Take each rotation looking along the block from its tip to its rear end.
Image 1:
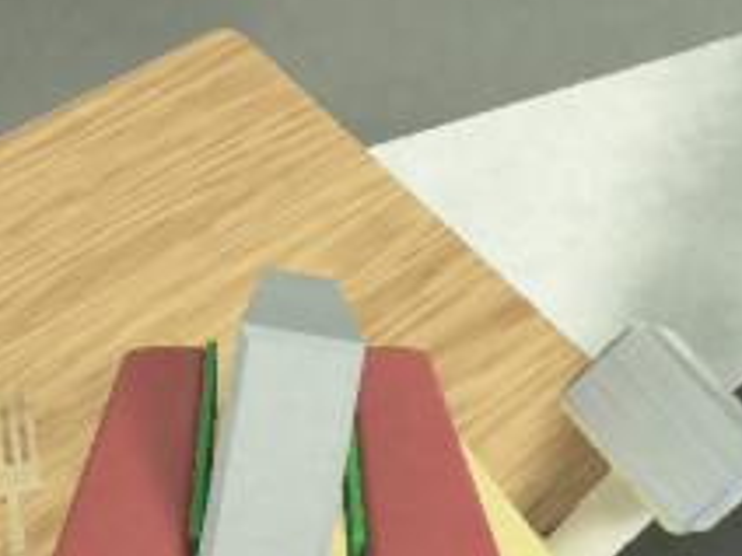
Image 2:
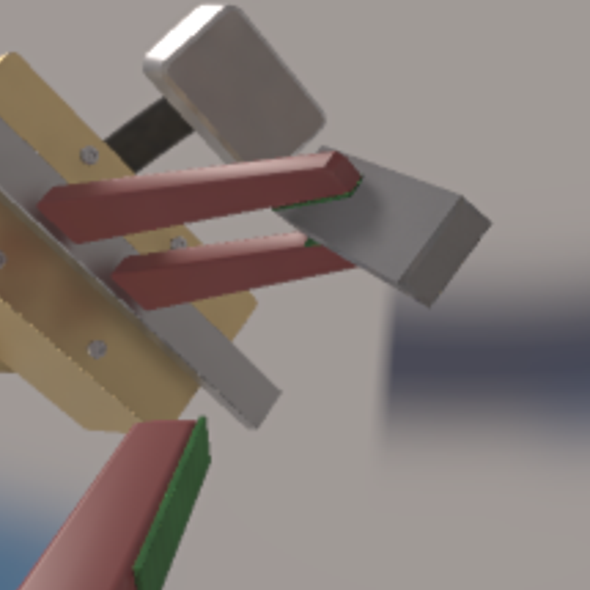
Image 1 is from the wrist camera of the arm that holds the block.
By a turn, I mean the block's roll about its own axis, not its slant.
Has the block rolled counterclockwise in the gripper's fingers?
Yes
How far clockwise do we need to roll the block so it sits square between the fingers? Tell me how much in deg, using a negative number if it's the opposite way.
9.6
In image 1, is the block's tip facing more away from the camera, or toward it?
Away
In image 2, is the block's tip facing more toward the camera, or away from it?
Toward
